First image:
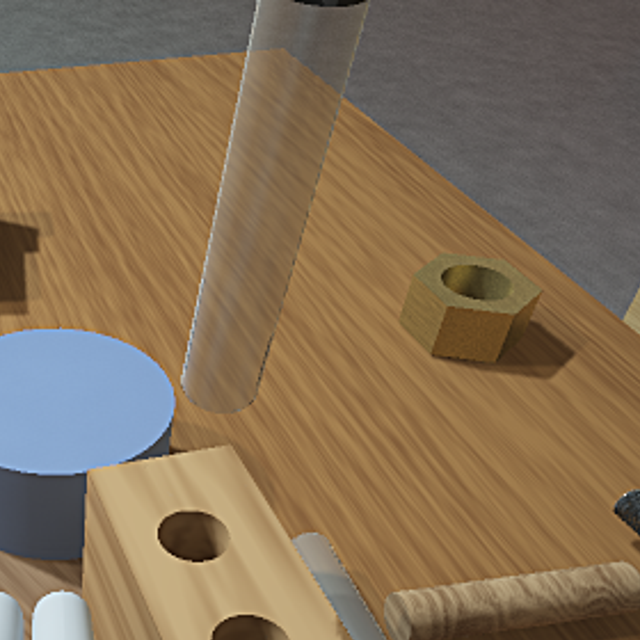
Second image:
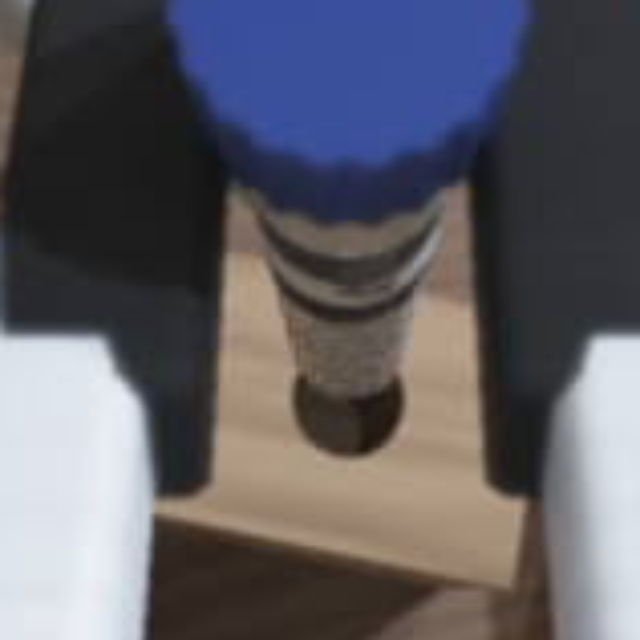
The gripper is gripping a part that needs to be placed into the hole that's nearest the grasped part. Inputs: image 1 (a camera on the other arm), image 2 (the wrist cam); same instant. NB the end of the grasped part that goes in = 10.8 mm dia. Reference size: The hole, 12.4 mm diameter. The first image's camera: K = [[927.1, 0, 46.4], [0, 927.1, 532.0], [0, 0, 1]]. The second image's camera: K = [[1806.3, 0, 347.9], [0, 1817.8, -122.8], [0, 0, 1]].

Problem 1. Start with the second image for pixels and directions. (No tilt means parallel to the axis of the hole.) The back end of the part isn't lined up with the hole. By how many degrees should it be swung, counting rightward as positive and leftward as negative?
+5°
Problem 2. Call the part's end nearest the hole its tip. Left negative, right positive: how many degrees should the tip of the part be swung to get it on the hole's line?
-5°
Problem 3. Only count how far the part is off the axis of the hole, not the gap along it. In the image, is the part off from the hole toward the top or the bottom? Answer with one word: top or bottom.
top
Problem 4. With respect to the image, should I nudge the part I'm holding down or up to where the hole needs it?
down
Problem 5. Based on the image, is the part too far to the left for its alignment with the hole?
Yes
